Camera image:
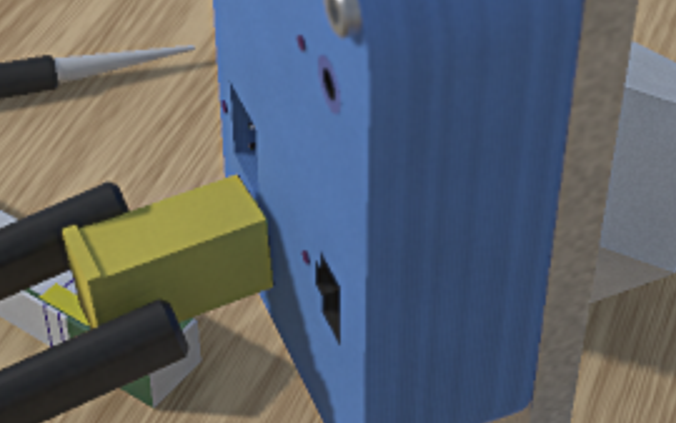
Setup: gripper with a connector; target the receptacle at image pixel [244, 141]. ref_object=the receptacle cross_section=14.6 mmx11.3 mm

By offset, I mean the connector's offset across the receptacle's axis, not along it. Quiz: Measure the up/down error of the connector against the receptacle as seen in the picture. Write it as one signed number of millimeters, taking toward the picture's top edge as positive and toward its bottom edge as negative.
-13.3 mm
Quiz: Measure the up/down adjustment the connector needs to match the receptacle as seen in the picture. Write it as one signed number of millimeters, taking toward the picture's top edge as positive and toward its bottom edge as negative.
+13.3 mm
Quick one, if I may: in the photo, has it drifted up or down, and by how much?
Down, 13.3 mm
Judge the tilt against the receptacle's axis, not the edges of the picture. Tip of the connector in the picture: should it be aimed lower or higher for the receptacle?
lower
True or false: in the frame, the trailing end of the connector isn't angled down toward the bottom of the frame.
False
